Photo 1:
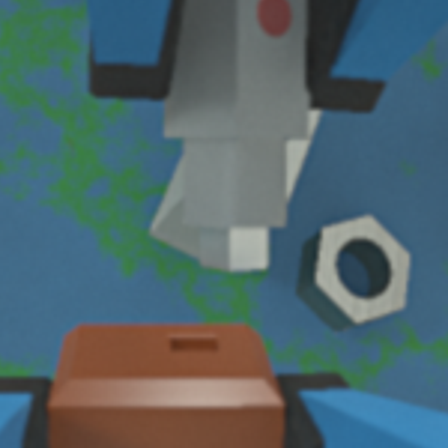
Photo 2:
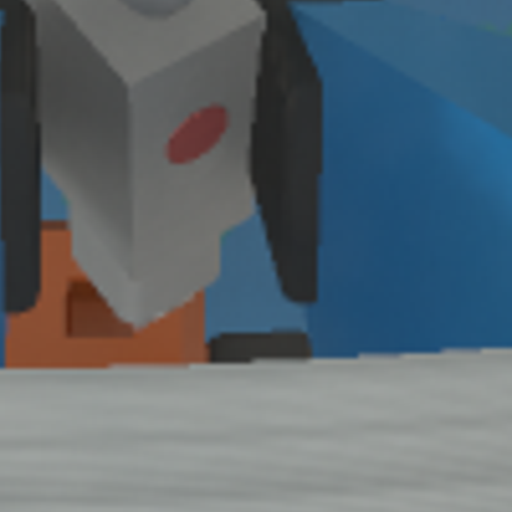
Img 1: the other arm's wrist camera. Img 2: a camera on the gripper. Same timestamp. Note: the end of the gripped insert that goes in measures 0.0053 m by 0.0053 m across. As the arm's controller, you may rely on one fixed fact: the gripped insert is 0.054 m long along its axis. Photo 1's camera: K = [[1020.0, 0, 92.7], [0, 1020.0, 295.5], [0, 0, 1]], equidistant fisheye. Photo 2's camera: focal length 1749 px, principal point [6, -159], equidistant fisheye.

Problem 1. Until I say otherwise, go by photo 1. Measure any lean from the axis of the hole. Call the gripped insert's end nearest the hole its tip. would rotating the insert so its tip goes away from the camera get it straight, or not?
yes

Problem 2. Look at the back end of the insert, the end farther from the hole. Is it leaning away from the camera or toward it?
Away

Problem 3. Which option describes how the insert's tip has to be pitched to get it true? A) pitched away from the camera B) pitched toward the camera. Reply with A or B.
A

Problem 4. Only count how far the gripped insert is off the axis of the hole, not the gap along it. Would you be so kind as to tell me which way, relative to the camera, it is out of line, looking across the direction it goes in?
Toward the camera

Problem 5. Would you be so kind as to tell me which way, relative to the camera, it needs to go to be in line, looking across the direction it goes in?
Away from the camera

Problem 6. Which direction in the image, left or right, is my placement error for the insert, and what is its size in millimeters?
Right, 4.4 mm
